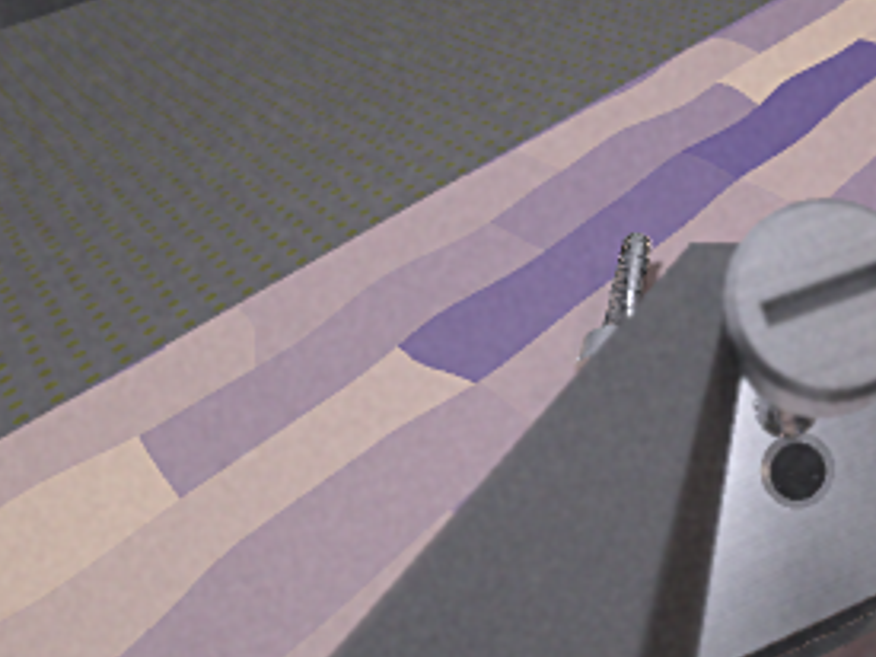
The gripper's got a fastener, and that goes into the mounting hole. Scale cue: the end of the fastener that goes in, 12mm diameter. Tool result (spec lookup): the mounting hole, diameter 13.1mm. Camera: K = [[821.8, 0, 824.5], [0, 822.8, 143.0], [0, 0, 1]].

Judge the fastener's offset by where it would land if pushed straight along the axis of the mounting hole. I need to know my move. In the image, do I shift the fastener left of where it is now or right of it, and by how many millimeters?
Right of it, 1.2 mm
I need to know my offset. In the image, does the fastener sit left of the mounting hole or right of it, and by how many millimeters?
Left of it, 1.2 mm
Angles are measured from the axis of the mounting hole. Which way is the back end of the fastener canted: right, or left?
It's canted right.
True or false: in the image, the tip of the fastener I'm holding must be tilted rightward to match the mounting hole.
True
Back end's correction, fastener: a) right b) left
b
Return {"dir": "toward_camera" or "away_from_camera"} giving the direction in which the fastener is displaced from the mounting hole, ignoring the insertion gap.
{"dir": "toward_camera"}
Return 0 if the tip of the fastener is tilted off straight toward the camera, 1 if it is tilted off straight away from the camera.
1
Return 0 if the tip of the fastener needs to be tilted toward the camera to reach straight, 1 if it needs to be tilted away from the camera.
0
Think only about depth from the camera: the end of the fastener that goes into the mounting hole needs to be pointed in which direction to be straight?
Toward the camera
